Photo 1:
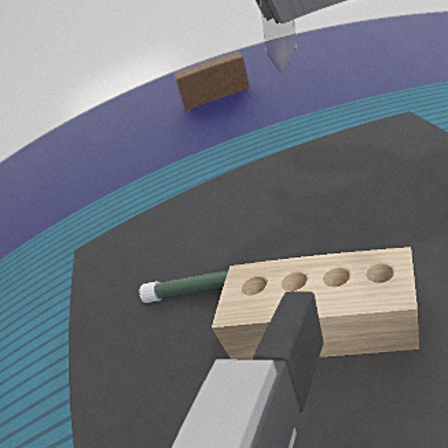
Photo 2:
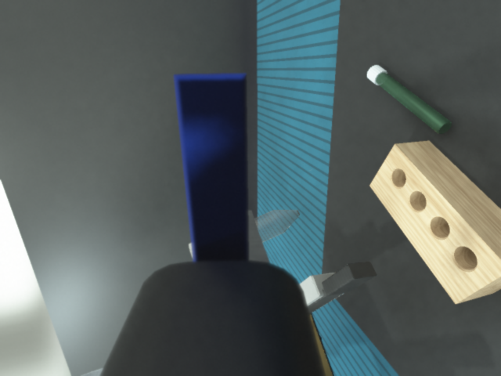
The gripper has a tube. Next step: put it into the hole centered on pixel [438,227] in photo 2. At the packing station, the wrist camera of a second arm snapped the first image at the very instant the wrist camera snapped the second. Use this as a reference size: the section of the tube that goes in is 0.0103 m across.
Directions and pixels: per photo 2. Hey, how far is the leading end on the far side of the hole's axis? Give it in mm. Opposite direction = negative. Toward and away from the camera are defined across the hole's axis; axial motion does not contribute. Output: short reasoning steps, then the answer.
Photo 2: leading end at [298, 212], hole at [438, 227]
Photo 1: leading end at [282, 71], hole at [336, 275]
Let g be the gap along the axis, d the offset away from photo 2's camera, and s the offset downward in photo 2
s ≈ -18.1 mm
In photo 2 it looks 46.8 mm out along the axis: 0.69 g + 0.72 d + 0.05 s = 46.8
In photo 1 it looks 76.1 mm out along the axis: 0.74 g - 0.5 d - 0.45 s = 76.1
Solving: g = 82.9 mm, d = -13.2 mm
So: -13.2

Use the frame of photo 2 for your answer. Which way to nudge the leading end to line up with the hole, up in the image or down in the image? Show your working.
Leading end at [298, 212], hole at [438, 227]
Gap along the axis ≈ 82.9 mm
Pushed straight in, it lands at [450, 188]
Its miss has a component of 36.0 px up in the image
Scale that way ≈ 1.99 px/mm
Offset = 36.0 / 1.99 = 18.1 mm
So: Down

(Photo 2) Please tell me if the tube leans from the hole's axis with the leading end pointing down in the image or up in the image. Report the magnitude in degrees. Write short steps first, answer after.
Leading end at [298, 212]
10 mm back along its center line: [277, 222]
If it were straight, that would be at [276, 216]
The difference has a component of 5.9 px down in the image
At about 2.42 px/mm, that's 5.9 / 2.42 = 2.4 mm
Its rear end leans asin(2.4 / 10) = 14° that way, so its leading end points up in the image
So: 14° up

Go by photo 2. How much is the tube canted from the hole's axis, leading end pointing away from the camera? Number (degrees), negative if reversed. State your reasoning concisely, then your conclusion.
If it were straight, the tube would be seen about 66° from end-on
It's seen about 76° from end-on
Its rear end leans 76 - 66 = 10° away from the camera, so its leading end points toward the camera
So: -10
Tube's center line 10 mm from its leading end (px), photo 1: [280, 47]
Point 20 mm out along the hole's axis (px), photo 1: [327, 239]
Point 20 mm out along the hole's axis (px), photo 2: [407, 233]
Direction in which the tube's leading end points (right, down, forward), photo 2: [0.91, -0.39, 0.13]
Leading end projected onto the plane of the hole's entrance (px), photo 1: [319, 246]
